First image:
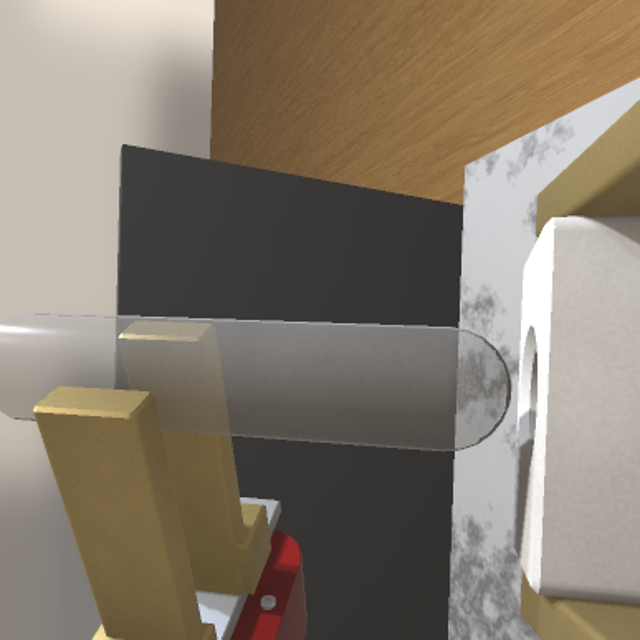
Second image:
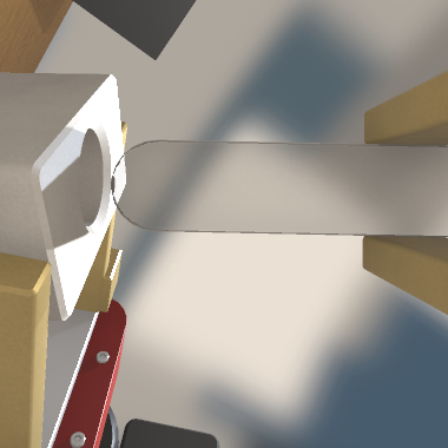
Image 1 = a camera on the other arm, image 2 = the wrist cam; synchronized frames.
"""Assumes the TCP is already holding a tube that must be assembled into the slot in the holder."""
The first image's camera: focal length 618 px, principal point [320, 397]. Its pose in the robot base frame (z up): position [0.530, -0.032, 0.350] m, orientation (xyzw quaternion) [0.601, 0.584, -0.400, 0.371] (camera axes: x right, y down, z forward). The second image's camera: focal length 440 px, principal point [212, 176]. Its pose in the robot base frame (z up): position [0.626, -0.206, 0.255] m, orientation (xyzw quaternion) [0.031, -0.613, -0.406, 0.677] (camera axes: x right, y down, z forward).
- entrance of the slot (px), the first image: [527, 401]
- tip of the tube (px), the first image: [510, 392]
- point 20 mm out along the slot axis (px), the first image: [429, 397]
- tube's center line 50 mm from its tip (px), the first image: [274, 379]
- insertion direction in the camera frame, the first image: [0.98, 0.04, -0.21]
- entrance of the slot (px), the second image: [97, 177]
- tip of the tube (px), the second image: [113, 184]
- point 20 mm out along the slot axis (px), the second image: [169, 179]
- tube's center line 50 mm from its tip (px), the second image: [289, 188]
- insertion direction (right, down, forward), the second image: [-1.00, -0.02, 0.03]
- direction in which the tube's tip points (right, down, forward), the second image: [-1.00, -0.02, 0.01]
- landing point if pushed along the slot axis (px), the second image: [99, 184]
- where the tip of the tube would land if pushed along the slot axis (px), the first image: [529, 393]
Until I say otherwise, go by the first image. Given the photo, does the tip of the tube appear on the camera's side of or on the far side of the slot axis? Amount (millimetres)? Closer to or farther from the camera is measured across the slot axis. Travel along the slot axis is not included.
camera's side, 3.0 mm
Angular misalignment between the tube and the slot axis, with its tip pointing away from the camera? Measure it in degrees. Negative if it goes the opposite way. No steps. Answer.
1
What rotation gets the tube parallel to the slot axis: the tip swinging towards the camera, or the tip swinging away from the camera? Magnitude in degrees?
towards, 1°
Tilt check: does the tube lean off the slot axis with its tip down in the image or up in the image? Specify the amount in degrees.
down, 1°
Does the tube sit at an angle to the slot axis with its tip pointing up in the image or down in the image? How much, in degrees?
down, 1°
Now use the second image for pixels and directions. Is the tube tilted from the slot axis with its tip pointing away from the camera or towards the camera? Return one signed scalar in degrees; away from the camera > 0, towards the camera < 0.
-1
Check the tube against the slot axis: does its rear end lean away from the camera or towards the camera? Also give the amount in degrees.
away, 1°
